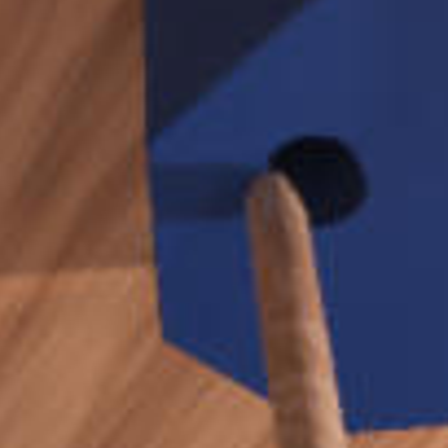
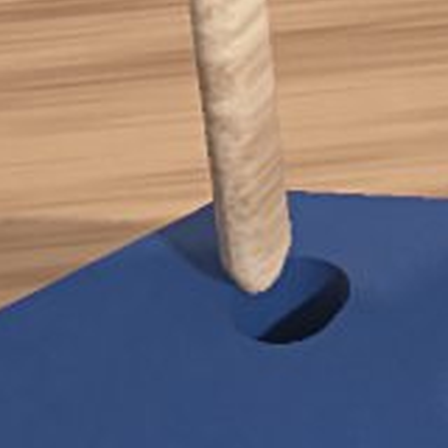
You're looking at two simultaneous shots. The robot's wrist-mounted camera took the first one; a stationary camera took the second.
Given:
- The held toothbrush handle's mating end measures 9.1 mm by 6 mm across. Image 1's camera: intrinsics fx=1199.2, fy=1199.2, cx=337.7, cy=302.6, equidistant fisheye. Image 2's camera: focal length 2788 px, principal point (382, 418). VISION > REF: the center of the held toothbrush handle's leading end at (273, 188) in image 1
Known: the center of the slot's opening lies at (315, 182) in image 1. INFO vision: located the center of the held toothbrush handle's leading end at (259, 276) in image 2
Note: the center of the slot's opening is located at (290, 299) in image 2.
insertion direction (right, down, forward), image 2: [0.05, 0.72, 0.69]
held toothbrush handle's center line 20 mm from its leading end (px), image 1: (290, 307)
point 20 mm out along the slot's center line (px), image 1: (338, 299)
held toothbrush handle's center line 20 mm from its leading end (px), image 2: (242, 134)
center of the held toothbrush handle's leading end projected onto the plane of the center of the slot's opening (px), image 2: (259, 277)
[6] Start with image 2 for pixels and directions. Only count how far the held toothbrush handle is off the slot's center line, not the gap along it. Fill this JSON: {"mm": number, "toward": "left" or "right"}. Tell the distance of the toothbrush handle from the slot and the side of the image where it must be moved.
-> {"mm": 3, "toward": "right"}
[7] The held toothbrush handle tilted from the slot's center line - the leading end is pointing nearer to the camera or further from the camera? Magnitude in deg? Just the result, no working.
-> 0°
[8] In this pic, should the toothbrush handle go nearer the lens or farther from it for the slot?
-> Nearer
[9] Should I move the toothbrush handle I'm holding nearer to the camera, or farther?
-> I should move it nearer.
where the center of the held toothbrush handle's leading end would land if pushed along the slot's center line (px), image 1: (272, 187)
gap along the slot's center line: 0 mm
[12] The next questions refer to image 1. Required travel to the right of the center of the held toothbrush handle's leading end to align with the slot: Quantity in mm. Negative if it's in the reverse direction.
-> 5
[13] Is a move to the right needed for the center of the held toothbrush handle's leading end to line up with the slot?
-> yes
